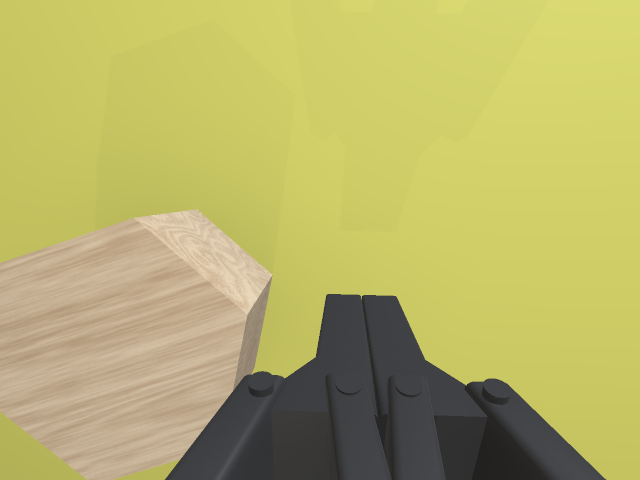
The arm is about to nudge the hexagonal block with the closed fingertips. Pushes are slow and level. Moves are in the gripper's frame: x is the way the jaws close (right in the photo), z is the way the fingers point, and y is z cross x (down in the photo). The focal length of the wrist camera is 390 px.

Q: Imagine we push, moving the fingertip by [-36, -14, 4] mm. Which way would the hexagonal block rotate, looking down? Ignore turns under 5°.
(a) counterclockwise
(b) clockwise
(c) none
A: a
